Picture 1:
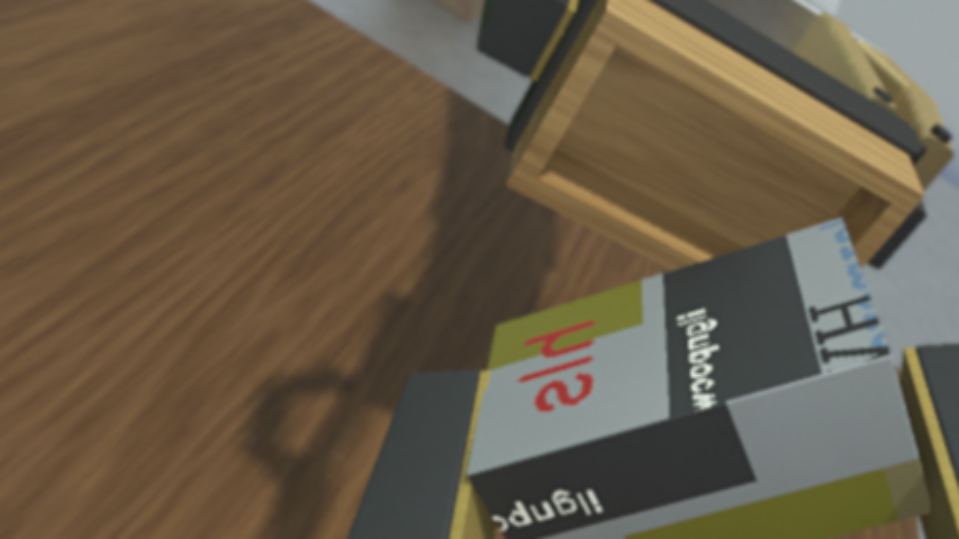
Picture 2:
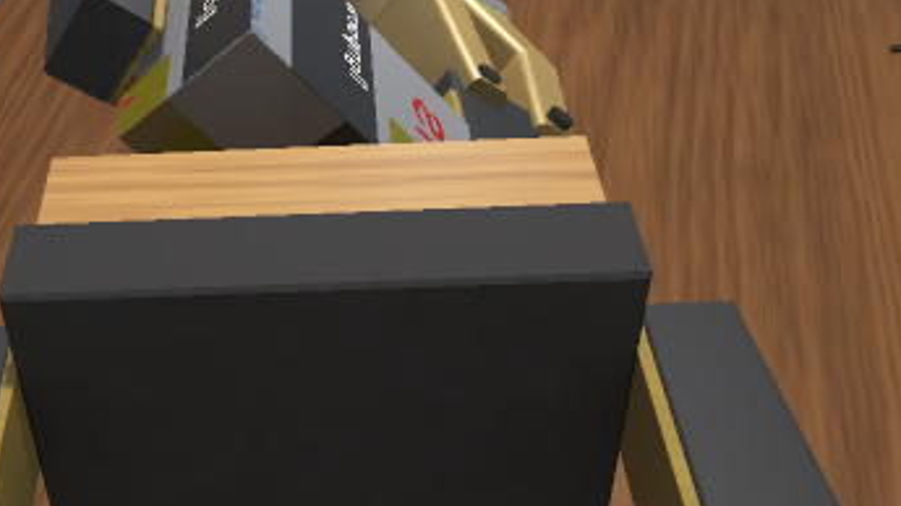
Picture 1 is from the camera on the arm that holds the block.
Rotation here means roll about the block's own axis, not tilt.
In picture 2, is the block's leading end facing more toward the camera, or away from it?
Toward
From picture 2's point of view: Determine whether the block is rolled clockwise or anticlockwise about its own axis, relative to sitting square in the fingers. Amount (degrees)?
Clockwise, 15.4°
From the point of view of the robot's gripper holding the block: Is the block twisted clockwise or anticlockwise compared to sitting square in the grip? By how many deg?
Anticlockwise, 15.4°
